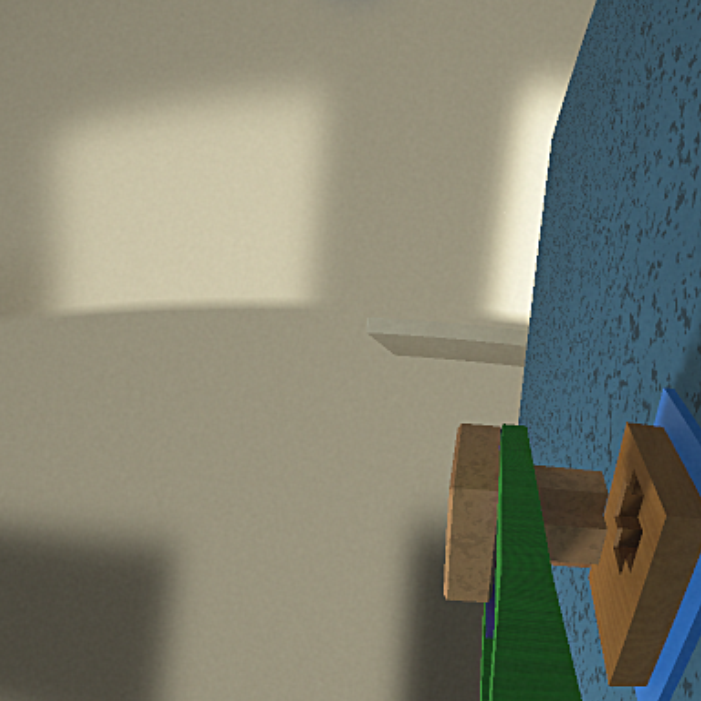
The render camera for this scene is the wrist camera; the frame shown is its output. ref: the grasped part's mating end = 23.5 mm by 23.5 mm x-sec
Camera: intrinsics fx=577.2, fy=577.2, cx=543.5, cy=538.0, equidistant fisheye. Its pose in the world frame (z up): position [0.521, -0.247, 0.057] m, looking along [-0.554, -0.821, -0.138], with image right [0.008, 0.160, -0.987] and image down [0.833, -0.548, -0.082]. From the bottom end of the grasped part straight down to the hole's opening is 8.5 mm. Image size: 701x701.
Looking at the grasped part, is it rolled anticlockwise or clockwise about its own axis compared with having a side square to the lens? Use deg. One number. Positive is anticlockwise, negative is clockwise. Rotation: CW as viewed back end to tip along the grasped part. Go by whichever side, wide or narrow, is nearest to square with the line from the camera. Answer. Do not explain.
-34

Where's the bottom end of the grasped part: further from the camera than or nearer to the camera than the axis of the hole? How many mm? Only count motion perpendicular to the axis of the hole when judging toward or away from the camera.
0 mm

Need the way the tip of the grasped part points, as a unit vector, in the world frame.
[-0.01, 0.00, -1.00]

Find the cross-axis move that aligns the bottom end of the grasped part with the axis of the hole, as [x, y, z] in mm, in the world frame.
[0.1, 0.1, 0.0]

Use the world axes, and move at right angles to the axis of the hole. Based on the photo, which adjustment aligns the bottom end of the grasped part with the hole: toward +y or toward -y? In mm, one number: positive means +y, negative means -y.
0

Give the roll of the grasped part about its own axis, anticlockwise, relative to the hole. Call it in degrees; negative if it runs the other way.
0

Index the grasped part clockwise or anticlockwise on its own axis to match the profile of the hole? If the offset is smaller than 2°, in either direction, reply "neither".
neither

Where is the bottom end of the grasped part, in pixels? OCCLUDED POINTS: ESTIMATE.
(596, 520)

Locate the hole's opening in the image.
(627, 523)

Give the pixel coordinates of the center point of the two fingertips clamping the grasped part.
(503, 505)

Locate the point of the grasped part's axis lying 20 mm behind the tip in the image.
(520, 514)

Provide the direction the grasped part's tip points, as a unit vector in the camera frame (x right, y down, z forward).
[0.99, 0.08, 0.14]

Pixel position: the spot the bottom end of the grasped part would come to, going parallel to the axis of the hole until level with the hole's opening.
(627, 523)

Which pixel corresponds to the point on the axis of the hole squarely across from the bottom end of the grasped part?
(596, 520)
